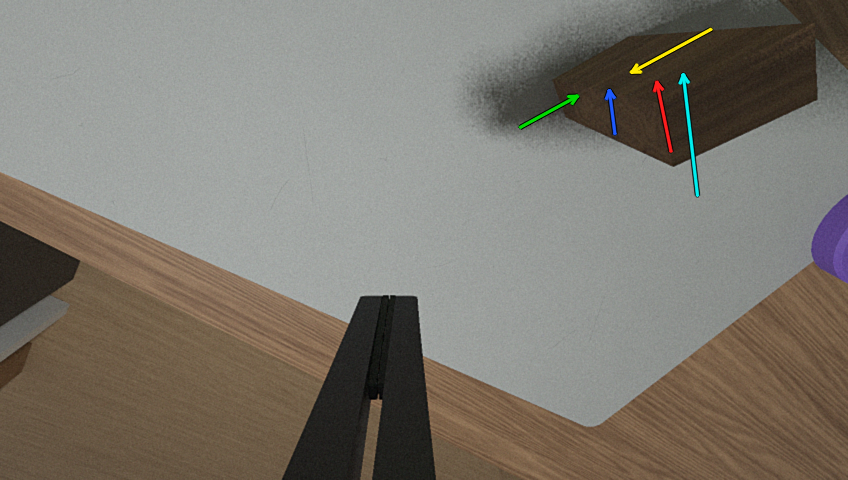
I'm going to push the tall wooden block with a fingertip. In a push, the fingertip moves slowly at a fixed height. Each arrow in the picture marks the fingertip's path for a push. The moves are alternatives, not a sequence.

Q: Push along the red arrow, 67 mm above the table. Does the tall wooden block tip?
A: Yes.

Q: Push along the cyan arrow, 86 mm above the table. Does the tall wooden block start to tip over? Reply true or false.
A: true
